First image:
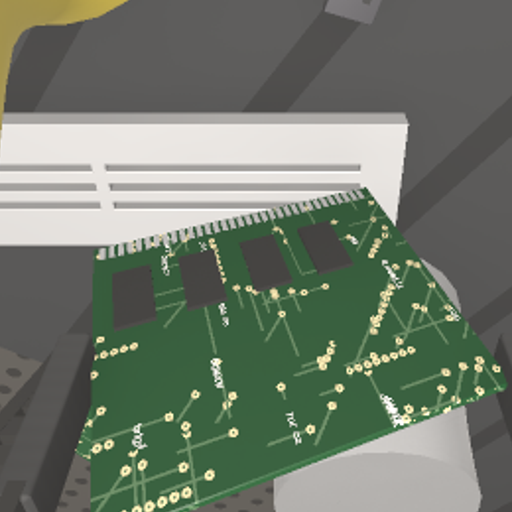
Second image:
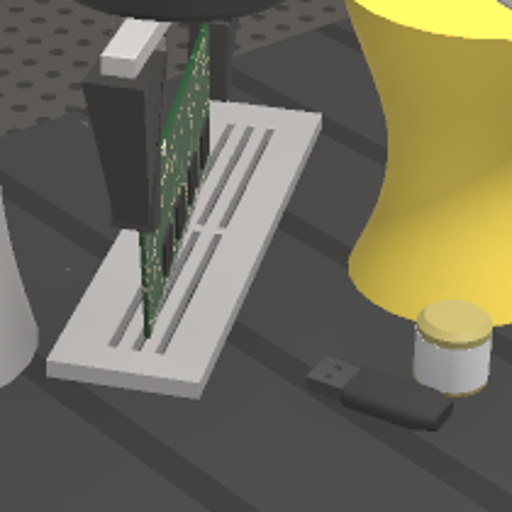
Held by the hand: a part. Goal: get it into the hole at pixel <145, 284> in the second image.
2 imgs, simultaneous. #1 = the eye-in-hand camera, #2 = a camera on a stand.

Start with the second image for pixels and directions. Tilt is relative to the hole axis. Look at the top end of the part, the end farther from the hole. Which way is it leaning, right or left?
Left

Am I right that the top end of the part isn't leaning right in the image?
Yes

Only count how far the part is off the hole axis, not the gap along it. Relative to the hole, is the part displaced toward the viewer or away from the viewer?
Toward the viewer

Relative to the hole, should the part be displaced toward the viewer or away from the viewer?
Away from the viewer

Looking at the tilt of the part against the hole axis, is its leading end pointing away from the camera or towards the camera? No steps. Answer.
Away

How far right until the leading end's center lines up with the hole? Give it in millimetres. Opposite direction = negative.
-9.6

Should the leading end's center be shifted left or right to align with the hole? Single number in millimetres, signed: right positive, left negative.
-9.6
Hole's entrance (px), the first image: (235, 206)
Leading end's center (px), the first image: (240, 218)
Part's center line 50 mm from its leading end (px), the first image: (310, 409)
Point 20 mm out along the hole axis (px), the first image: (227, 261)
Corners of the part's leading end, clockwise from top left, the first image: (99, 247), (361, 187), (361, 192), (100, 253)
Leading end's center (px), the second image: (178, 247)
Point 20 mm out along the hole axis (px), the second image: (145, 225)
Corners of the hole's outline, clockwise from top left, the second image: (171, 227), (179, 228), (116, 346), (107, 344)
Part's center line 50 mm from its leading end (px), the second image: (174, 128)
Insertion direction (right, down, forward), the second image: [-0.05, 0.87, 0.48]
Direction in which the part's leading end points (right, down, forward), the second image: [-0.03, 0.67, 0.74]
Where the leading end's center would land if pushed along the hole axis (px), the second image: (178, 295)
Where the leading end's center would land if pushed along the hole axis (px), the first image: (245, 176)
